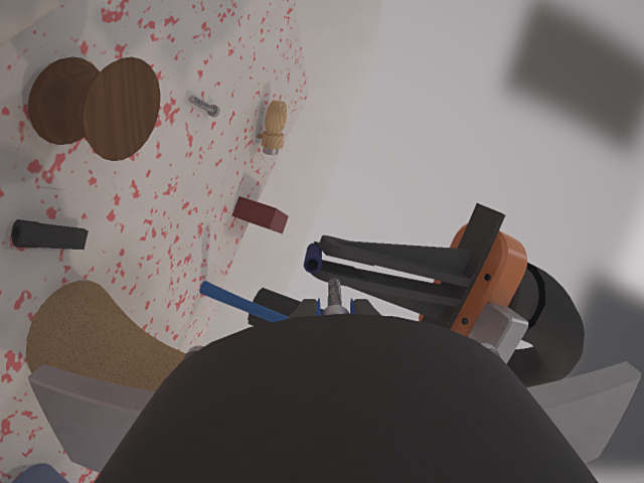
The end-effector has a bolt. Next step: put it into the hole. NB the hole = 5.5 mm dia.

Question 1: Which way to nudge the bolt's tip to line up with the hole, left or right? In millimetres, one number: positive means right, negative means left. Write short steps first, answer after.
Tip at [334, 284], hole at [312, 265]
Gap along the axis ≈ 18.8 mm
Pushed straight in, it lands at [333, 268]
Its miss has a component of 20.9 px right
Scale that way ≈ 2.22 px/mm
Offset = 20.9 / 2.22 = 9.4 mm
=> -9.4
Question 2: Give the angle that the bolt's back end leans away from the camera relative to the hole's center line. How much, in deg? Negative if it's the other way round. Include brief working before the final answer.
Tip at [334, 284]
20 mm back along its center line: [334, 304]
If it were straight, that would be at [335, 305]
The difference has a component of 1.3 px closer to the camera
At about 2.66 px/mm, that's 1.3 / 2.66 = 0.5 mm
Its back end leans asin(0.5 / 20) = 1° that way, so its tip points farther from the camera
=> -1
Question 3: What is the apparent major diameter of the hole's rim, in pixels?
12
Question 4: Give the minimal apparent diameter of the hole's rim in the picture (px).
12
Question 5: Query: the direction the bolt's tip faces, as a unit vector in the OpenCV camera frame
[0.00, -0.23, 0.97]
